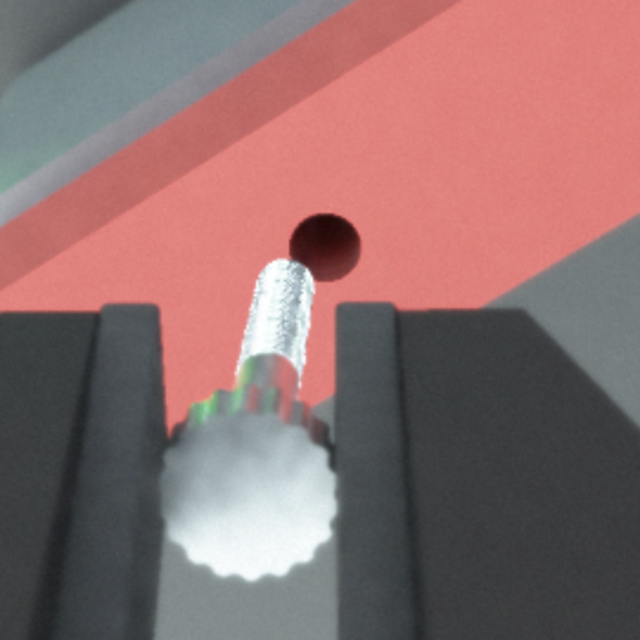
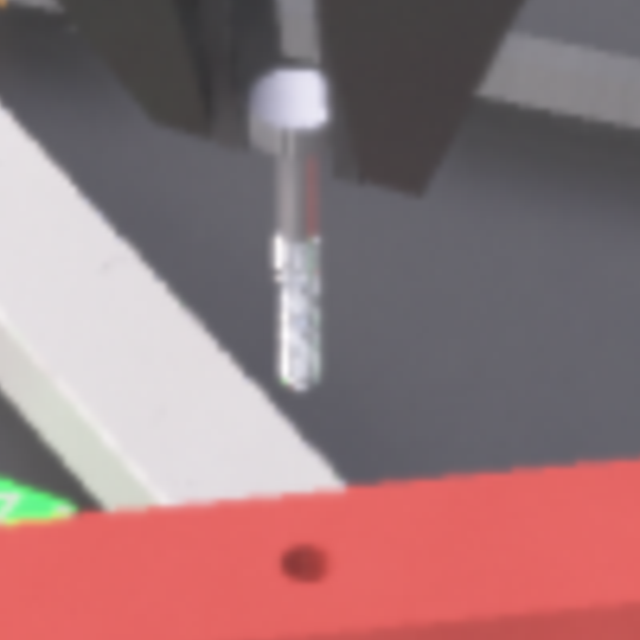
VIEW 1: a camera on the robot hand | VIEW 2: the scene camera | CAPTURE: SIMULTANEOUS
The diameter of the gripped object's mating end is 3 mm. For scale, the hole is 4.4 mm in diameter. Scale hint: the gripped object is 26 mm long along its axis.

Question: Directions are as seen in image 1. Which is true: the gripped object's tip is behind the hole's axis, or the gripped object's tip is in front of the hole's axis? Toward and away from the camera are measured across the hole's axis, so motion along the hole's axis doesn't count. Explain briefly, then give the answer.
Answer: Image 1: tip at x=285, y=285, hole at x=325, y=247
Image 2: tip at x=300, y=376, hole at x=306, y=563
Let g be the gap along the axis, d the offset away from image 1's camera, and s the offset to the right in image 1
s ≈ -2.2 mm
In image 1 it looks 1.8 mm out along the axis: 0.29 g + 0.96 d + 0.03 s = 1.8
In image 2 it looks 14.3 mm out along the axis: 0.74 g - 0.63 d - 0.22 s = 14.3
Solving: g = 16.2 mm, d = -2.9 mm
Answer: in front
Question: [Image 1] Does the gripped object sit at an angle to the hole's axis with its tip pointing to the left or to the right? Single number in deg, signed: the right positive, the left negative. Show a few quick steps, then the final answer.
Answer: Tip at x=285, y=285
20 mm back along its center line: x=258, y=433
If it were straight, that would be at x=282, y=432
The difference has a component of 23.7 px to the left
At about 23.91 px/mm, that's 23.7 / 23.91 = 1.0 mm
Its tail end leans asin(1.0 / 20) = 3° that way, so its tip points to the right
Answer: 3
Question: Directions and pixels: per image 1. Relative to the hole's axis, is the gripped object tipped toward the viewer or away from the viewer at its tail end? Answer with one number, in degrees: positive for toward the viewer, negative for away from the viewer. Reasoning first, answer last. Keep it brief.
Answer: If it were straight, the gripped object would be seen about 18° from end-on
It's seen about 18° from end-on
Its tail end leans 18 - 18 = 0°
Answer: 0
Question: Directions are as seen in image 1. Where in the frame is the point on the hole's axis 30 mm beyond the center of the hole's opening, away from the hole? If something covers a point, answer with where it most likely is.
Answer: x=333, y=439
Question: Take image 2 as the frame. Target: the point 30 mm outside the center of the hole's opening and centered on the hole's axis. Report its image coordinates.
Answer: x=320, y=264
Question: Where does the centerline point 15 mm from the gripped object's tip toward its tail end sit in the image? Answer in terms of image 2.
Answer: x=298, y=220
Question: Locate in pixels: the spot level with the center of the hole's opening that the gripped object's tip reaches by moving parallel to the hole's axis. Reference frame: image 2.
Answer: x=294, y=533
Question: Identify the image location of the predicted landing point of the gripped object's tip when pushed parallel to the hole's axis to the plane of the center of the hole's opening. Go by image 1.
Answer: x=287, y=201
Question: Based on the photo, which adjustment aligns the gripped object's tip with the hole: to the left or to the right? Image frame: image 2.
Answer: right
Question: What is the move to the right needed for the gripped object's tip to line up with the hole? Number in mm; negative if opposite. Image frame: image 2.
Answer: 1.1
